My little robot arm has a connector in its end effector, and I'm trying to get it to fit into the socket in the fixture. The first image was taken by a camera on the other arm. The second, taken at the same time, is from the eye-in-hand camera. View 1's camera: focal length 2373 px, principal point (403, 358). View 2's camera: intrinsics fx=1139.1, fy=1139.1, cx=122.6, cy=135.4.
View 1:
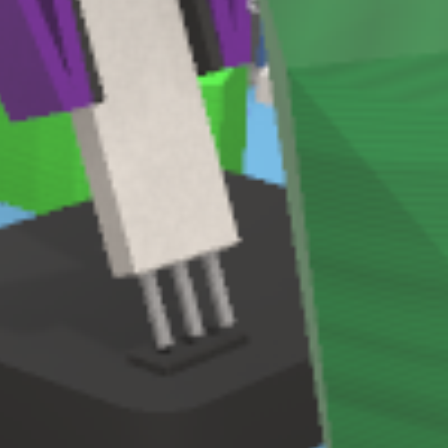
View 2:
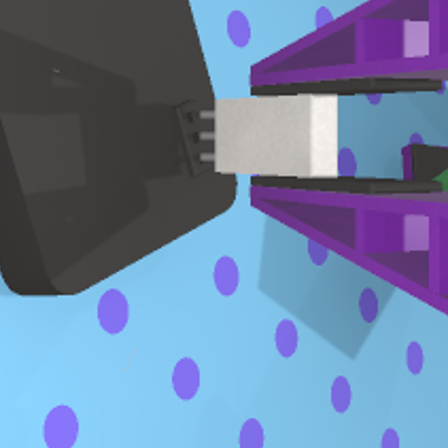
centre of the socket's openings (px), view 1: (188, 339)
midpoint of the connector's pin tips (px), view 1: (196, 334)
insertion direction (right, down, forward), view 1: [-0.06, 0.93, 0.37]
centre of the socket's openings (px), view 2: (196, 137)
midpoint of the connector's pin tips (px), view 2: (203, 135)
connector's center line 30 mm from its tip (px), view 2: (310, 135)
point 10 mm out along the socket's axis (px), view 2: (244, 130)
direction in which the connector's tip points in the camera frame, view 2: [-0.44, 0.00, 0.90]
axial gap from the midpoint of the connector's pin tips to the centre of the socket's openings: 0.8 mm
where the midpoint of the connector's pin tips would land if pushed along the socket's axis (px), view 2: (200, 136)
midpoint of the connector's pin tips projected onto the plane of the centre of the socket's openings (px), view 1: (196, 342)

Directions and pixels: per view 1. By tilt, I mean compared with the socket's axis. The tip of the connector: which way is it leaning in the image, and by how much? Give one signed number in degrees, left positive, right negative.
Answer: -16.2°

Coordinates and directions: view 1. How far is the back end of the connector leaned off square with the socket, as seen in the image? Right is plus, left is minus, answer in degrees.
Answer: -16.2°

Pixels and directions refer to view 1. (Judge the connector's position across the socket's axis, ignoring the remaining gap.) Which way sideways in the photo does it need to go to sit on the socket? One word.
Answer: left

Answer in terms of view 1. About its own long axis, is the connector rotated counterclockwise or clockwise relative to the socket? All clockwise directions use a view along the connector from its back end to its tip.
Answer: clockwise

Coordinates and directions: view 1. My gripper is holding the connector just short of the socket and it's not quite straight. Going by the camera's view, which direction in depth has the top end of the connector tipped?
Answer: Away from the camera

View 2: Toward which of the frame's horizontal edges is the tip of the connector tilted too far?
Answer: Toward the top edge

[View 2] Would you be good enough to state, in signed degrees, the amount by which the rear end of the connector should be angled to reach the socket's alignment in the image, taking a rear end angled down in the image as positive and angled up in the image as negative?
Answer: -4.2°
